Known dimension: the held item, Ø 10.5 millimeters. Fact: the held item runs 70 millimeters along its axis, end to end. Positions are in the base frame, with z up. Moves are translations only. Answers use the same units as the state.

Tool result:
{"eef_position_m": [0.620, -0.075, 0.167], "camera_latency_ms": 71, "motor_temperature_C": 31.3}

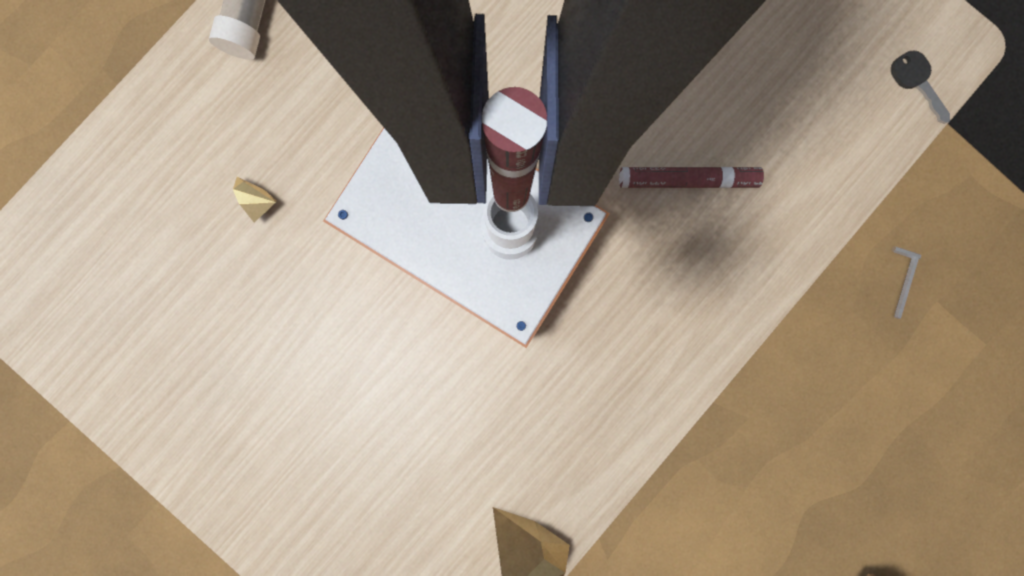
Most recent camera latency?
71 ms
